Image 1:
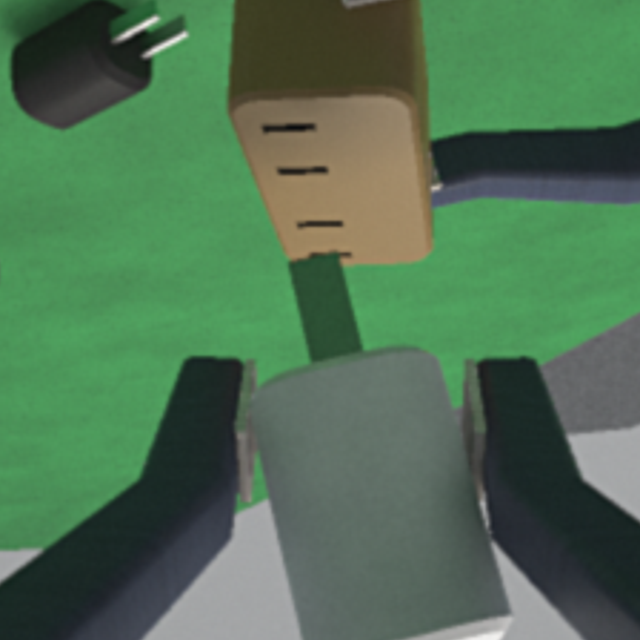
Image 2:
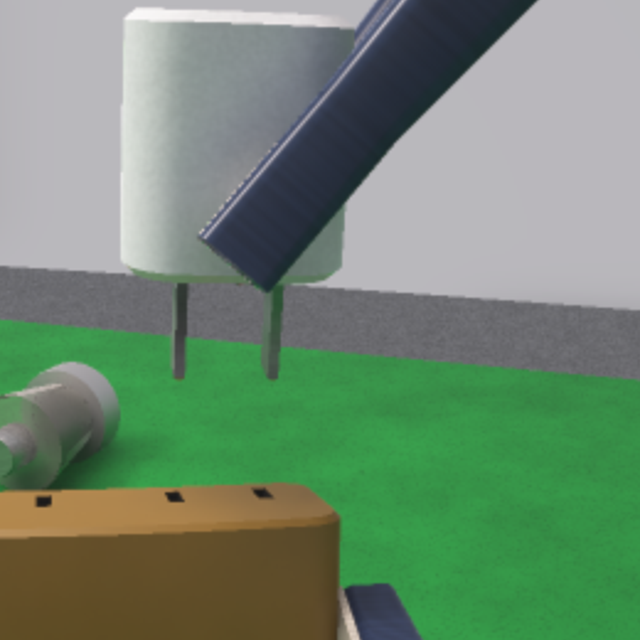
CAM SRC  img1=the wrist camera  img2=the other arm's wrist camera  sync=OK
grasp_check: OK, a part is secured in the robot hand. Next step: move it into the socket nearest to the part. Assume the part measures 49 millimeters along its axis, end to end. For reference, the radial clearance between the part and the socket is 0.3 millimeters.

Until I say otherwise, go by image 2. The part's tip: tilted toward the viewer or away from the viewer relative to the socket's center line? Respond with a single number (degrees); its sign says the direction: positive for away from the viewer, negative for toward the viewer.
+13

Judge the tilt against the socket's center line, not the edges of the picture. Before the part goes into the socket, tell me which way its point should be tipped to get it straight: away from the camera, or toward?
Toward

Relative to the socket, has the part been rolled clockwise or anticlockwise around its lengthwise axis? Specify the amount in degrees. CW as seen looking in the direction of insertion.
Clockwise, 3°

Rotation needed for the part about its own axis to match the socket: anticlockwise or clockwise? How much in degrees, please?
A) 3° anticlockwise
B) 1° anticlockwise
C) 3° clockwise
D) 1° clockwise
A

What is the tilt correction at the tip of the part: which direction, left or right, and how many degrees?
Right, 3°

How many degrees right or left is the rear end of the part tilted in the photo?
3° right.

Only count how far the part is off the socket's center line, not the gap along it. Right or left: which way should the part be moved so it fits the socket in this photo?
left

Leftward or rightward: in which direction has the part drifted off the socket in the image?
Rightward

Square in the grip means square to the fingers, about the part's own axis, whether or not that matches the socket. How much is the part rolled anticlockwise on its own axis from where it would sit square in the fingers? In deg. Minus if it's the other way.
+3

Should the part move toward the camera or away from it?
away

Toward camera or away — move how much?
3.0 mm away from the camera.
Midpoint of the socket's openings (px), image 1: (296, 150)
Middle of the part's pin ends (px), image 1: (317, 276)
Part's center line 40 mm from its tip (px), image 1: (395, 587)
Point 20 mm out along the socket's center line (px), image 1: (292, 293)
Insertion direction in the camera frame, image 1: [-0.02, -0.85, 0.52]
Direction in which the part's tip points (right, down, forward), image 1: [-0.25, -0.81, 0.52]
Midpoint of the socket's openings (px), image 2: (218, 495)
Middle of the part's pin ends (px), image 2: (223, 373)
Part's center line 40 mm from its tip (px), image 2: (235, 79)
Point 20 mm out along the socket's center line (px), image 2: (218, 355)
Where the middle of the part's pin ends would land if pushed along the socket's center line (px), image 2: (224, 500)
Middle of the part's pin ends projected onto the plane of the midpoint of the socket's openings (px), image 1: (319, 148)
